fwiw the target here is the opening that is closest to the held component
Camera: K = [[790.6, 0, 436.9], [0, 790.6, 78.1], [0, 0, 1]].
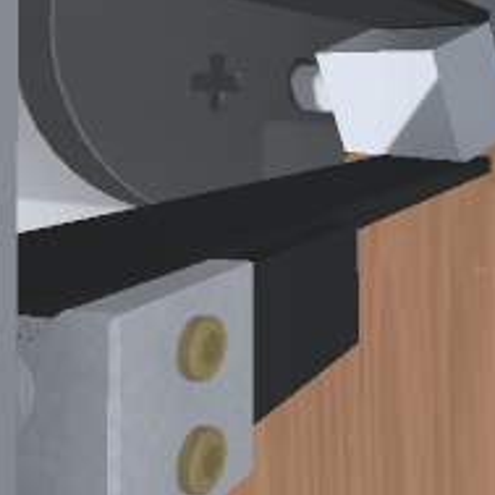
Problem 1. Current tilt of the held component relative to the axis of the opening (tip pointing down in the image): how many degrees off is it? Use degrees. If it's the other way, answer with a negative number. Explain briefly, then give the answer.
Tip at (305, 87)
50 mm back along its center line: (449, 91)
If it were straight, that would be at (459, 86)
The difference has a component of 4.8 px down in the image
At about 4.92 px/mm, that's 4.8 / 4.92 = 1.0 mm
Its tail end leans asin(1.0 / 50) = 1° that way, so its tip points up in the image
Final answer: -1

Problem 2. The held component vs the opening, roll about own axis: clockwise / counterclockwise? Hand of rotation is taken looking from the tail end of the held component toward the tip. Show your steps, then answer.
Across its tip, its midline runs from (299, 67) to (312, 107)
Matched to the opening, that would run from (306, 66) to (305, 109)
So it's rolled about 21° counterclockwise
Final answer: Counterclockwise

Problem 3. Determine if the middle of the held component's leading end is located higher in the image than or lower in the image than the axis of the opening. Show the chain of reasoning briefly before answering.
Tip at (305, 87), opening at (302, 83)
Gap along the axis ≈ 2.5 mm
Pushed straight in, it lands at (299, 87)
Its miss has a component of 4.7 px down in the image
Scale that way ≈ 4.0 px/mm
Offset = 4.7 / 4.0 = 1.2 mm
Final answer: Lower

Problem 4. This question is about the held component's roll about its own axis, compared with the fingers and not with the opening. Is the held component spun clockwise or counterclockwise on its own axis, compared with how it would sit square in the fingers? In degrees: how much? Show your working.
Across its tip, its midline runs from (299, 67) to (312, 107)
Square in the fingers, that would run from (306, 66) to (305, 109)
So it's rolled about 21° counterclockwise
Final answer: Counterclockwise, 21 degrees

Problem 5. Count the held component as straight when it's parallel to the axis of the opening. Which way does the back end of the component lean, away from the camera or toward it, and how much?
Toward the camera, 4 degrees.

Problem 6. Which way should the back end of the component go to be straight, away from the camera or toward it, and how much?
Away from the camera, 4 degrees.

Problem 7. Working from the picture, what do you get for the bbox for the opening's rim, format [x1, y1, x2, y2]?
[289, 60, 315, 106]

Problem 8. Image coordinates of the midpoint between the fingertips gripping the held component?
(438, 91)

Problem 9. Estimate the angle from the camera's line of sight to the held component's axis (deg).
35 degrees

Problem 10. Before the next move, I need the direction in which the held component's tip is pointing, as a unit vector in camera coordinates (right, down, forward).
[-0.70, -0.01, 0.72]

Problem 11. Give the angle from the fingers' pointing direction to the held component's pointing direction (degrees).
61 degrees

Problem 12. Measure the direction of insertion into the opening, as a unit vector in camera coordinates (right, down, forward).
[-0.74, 0.01, 0.67]

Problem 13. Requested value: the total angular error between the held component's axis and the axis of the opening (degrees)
4 degrees
